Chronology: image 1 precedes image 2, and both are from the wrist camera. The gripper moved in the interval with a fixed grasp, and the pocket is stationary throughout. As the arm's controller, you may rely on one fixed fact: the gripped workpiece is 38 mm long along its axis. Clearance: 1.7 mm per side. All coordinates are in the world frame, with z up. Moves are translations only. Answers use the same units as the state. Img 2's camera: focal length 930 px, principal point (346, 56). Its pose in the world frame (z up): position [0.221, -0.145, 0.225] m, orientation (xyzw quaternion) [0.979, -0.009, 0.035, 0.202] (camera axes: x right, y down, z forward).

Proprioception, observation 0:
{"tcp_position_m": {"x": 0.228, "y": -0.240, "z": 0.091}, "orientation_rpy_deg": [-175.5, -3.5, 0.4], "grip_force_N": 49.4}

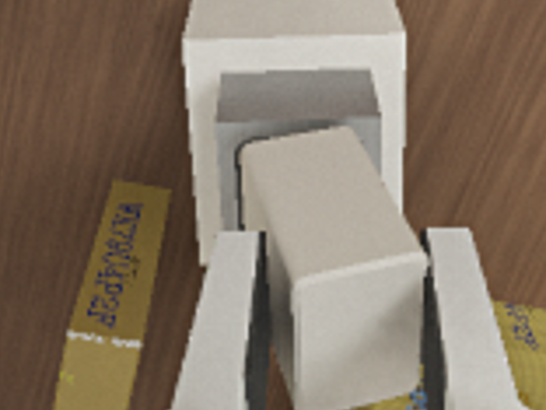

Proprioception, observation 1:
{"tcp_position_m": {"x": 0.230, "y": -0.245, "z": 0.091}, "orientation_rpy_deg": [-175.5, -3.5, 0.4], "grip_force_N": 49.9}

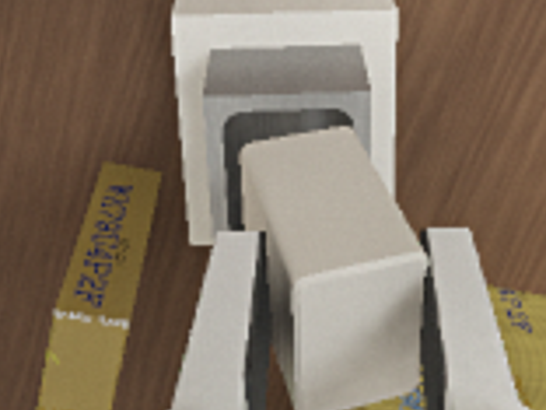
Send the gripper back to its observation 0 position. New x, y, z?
{"x": 0.228, "y": -0.240, "z": 0.091}
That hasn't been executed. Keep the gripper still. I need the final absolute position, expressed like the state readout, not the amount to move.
{"x": 0.230, "y": -0.245, "z": 0.091}
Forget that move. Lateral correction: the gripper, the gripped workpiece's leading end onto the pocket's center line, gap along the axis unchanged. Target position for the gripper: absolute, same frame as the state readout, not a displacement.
{"x": 0.229, "y": -0.246, "z": 0.091}
